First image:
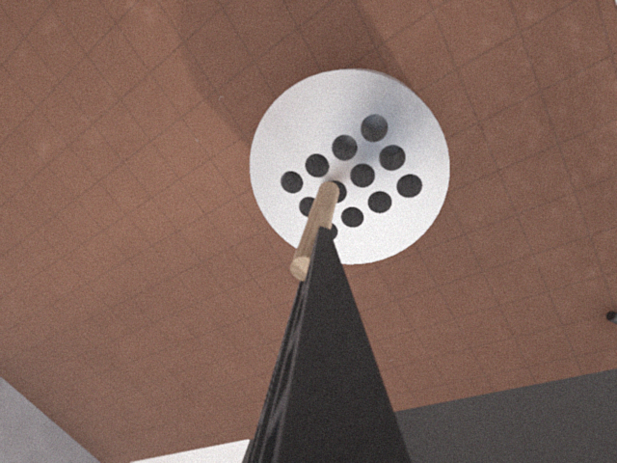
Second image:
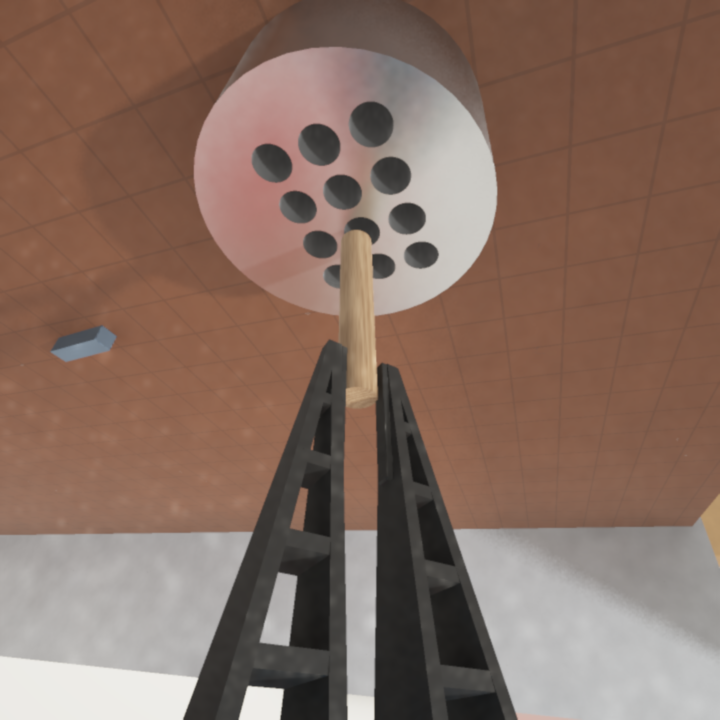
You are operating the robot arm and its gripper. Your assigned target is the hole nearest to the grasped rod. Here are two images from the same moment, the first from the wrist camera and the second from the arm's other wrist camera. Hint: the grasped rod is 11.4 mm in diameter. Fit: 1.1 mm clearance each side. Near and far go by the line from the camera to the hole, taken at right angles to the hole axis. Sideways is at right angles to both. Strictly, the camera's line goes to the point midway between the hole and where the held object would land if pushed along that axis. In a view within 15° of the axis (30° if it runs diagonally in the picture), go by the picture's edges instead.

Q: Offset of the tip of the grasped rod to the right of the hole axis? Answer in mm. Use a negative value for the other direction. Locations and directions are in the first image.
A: -4

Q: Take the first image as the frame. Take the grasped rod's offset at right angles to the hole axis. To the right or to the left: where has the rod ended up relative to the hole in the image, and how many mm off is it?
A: To the left, 4 mm

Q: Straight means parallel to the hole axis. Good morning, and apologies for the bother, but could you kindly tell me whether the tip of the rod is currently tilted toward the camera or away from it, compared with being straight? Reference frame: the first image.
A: Toward

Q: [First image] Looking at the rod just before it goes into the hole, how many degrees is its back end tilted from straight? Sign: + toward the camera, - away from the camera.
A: -4°

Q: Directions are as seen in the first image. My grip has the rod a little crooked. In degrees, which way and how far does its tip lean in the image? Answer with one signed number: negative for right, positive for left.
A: 4°

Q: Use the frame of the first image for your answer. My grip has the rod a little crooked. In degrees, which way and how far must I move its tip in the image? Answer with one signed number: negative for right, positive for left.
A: -4°
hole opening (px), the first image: [335, 192]
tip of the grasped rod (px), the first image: [328, 191]
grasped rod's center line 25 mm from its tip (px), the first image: [322, 213]
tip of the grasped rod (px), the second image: [356, 242]
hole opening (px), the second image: [362, 232]
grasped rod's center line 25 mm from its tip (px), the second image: [356, 289]
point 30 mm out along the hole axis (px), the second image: [355, 289]
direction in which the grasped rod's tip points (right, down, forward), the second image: [-0.01, -0.80, 0.60]
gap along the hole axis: 2 mm
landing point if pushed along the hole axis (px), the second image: [356, 238]
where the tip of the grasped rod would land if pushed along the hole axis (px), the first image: [329, 189]

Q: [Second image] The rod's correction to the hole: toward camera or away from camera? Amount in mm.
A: Toward camera, 3 mm.
